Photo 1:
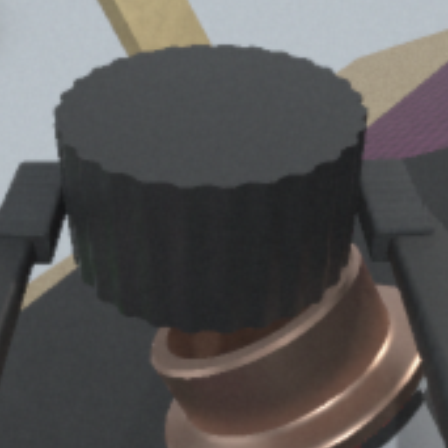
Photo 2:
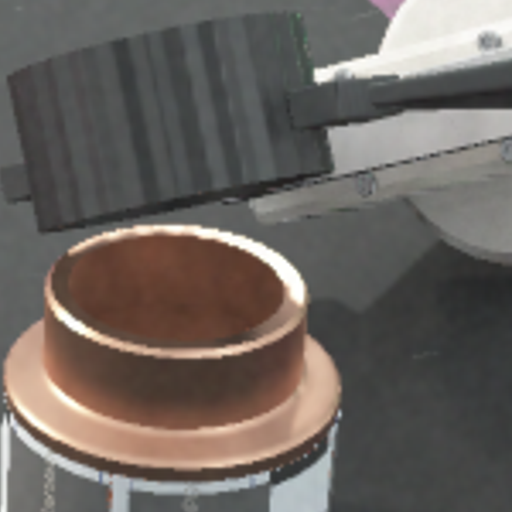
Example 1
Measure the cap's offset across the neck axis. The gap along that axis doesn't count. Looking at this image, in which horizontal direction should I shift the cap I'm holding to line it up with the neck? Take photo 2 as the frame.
To the left.
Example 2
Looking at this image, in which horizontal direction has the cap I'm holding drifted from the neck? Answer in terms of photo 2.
To the right.
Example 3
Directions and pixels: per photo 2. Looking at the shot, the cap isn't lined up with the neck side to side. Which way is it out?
Right
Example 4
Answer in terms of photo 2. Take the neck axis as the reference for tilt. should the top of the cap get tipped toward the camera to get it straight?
yes
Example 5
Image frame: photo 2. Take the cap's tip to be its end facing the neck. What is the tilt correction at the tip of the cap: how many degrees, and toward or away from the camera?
30° away from the camera
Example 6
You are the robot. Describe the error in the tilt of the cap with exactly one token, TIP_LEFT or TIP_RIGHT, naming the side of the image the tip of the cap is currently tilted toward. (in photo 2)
TIP_RIGHT
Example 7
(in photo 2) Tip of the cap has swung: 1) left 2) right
2
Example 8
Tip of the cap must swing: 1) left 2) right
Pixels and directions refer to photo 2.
1
